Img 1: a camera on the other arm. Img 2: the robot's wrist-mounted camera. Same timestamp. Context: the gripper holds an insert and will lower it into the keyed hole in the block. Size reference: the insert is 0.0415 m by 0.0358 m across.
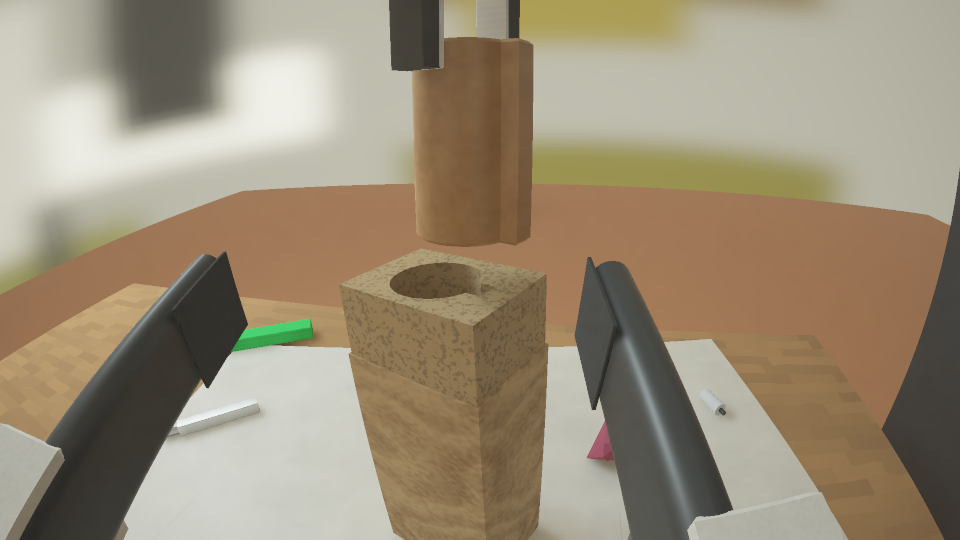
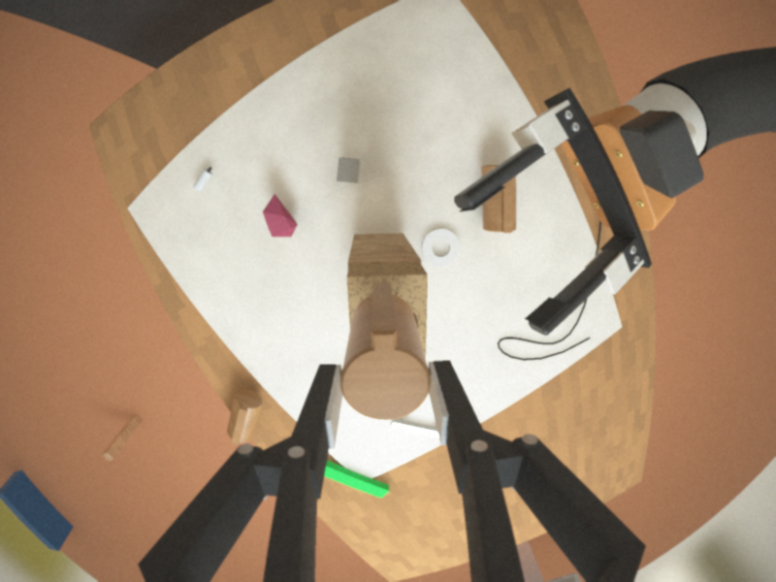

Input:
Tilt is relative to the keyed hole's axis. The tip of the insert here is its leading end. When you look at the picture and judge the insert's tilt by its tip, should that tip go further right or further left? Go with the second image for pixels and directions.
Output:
The tip should go further left.
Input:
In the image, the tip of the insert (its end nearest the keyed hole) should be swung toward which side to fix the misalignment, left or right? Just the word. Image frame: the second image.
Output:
left
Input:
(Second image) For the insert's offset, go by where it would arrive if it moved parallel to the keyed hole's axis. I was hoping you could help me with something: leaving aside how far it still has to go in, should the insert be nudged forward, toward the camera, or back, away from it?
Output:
back
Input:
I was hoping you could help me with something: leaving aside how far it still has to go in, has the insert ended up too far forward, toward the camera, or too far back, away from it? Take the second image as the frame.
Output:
forward
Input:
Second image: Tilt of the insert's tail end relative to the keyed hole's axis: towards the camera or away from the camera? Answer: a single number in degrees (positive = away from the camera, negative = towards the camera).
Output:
-1.5
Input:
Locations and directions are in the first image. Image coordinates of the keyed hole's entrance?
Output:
[436, 279]
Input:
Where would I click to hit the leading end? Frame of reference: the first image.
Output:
[466, 233]
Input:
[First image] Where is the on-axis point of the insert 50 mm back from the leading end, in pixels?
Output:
[465, 92]
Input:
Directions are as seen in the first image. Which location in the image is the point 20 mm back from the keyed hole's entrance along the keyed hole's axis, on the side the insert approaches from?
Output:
[432, 228]
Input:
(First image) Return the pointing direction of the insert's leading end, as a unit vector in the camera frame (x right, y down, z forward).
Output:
[0.00, 0.94, 0.35]
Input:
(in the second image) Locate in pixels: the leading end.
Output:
[383, 322]
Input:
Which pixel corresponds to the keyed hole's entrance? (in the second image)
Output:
[390, 327]
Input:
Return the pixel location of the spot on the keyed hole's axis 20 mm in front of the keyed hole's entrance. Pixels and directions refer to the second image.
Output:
[392, 342]
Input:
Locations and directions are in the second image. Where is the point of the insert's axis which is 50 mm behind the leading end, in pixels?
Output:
[384, 365]
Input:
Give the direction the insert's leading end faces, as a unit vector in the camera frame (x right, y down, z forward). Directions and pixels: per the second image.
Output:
[-0.02, -0.29, 0.96]
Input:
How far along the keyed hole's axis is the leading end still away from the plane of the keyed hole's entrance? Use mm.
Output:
18.6 mm
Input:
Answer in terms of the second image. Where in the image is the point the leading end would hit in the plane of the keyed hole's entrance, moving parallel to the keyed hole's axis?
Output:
[382, 310]
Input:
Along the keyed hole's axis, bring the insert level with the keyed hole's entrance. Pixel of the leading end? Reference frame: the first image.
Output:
[468, 280]
